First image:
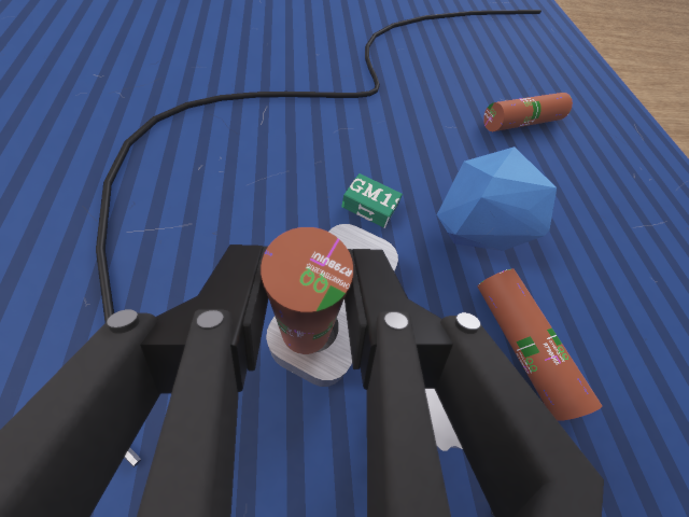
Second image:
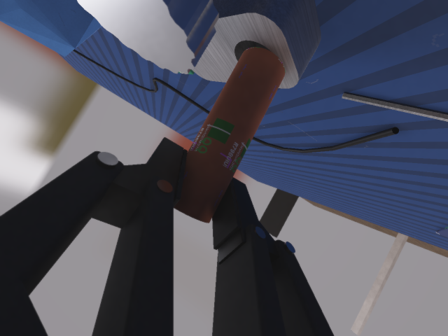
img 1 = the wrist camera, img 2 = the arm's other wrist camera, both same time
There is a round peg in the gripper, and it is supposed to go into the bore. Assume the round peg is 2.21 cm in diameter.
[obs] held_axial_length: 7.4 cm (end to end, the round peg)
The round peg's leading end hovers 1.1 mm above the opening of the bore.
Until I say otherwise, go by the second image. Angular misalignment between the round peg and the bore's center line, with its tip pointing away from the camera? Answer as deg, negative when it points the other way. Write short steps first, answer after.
If it were straight, the round peg would be seen about 59° from end-on
It's seen about 54° from end-on
Its rear end leans 59 - 54 = 5° toward the camera, so its tip points away from the camera
Final answer: 5

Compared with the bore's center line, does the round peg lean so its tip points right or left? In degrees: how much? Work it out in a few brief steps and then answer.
Tip at [262, 67]
50 mm back along its center line: [212, 160]
If it were straight, that would be at [209, 159]
The difference has a component of 3.2 px right
At about 2.27 px/mm, that's 3.2 / 2.27 = 1.4 mm
Its rear end leans asin(1.4 / 50) = 2° that way, so its tip points left
Final answer: left, 2°

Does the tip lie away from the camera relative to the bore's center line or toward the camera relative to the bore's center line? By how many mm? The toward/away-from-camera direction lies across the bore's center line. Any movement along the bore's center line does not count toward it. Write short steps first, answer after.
The second image: tip at [262, 67], bore at [256, 62]
The first image: tip at [306, 329], bore at [312, 326]
Let g be the gap along the axis, d the offset away from the second image's camera, and s the offset to the right in the second image
s ≈ 3.4 mm
In the second image it looks 0.5 mm out along the axis: 0.85 g + 0.52 d - 0.01 s = 0.5
In the first image it looks -1.6 mm out along the axis: 0.29 g + 0.89 d - 0.35 s = -1.6
Solving: g = 1.1 mm, d = -0.8 mm
Final answer: toward, 0.8 mm
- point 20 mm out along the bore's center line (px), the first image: [314, 311]
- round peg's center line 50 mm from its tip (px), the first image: [307, 296]
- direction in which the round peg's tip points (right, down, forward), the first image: [-0.12, 0.41, 0.91]
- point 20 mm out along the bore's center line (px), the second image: [236, 98]
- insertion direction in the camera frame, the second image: [0.49, -0.87, 0.06]
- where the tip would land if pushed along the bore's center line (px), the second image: [263, 65]
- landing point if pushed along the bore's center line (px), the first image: [306, 329]
